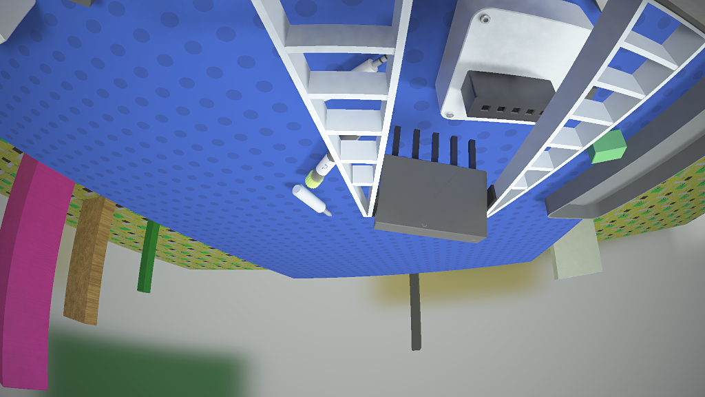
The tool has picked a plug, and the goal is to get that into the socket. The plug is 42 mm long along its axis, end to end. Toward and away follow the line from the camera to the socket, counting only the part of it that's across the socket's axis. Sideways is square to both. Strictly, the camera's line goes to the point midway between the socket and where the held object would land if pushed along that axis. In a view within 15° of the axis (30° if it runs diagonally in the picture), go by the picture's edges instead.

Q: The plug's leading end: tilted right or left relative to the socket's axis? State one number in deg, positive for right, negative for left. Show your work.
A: Leading end at (435, 134)
30 mm back along its center line: (432, 201)
If it were straight, that would be at (444, 201)
The difference has a component of 11.6 px left
At about 2.61 px/mm, that's 11.6 / 2.61 = 4.4 mm
Its tail end leans asin(4.4 / 30) = 8° that way, so its leading end points right
Answer: 8
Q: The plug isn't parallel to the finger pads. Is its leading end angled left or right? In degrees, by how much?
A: Right, 8°
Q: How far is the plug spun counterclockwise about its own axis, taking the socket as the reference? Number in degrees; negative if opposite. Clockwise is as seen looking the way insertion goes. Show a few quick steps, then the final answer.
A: Across its leading end, its midline runs from (394, 127) to (474, 141)
Matched to the socket, that would run from (394, 128) to (474, 140)
So it's rolled about 2° clockwise
Answer: -2
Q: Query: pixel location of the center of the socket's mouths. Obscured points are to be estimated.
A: (516, 110)
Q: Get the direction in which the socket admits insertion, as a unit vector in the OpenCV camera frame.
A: [0.00, -0.92, 0.38]
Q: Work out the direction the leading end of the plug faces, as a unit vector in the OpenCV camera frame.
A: [0.15, -0.93, 0.35]
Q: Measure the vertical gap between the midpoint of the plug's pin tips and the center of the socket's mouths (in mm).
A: 15.5 mm
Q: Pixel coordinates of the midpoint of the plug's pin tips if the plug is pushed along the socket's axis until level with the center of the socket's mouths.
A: (430, 104)
